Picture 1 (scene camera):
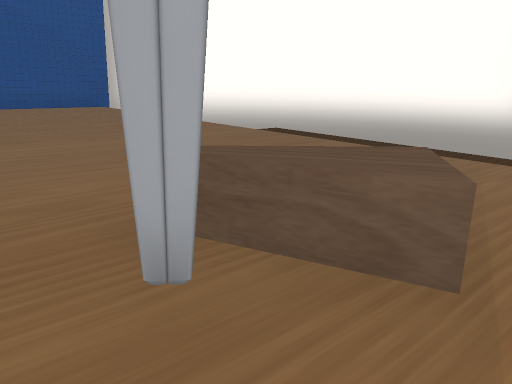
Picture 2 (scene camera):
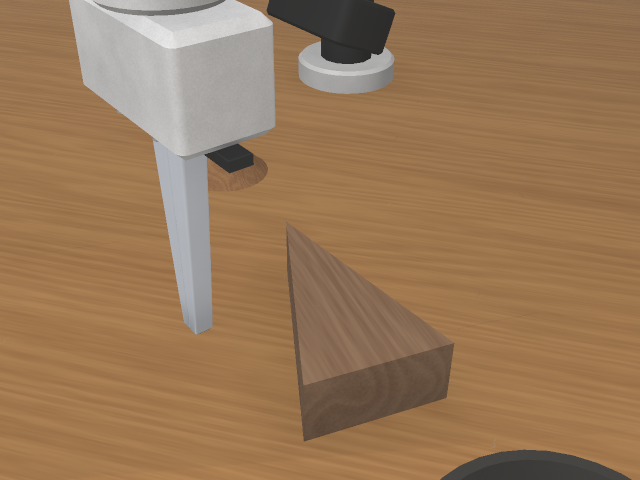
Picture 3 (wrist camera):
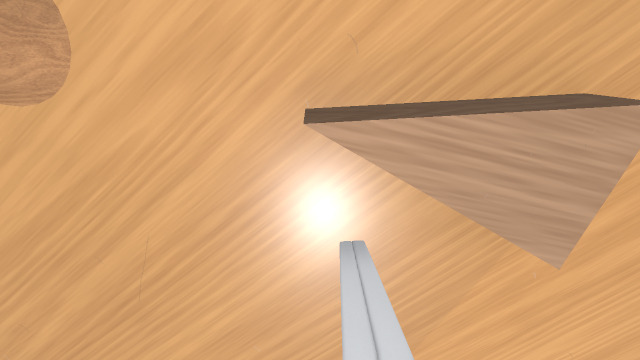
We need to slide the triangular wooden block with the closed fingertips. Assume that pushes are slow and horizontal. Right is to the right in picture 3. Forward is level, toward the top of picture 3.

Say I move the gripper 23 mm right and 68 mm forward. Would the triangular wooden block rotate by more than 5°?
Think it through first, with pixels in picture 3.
The push goes from [351, 247] to [406, 122].
In picture 3, it goes mostly up.
The center of mass is at [489, 159]. Projected to the push's height, it's at [478, 153].
The push's line passes left of the center of mass.
Pushing up, left of the center of mass, turns it clockwise.
Answer: Yes.

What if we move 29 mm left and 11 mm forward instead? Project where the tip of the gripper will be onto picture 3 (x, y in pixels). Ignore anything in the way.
[297, 230]
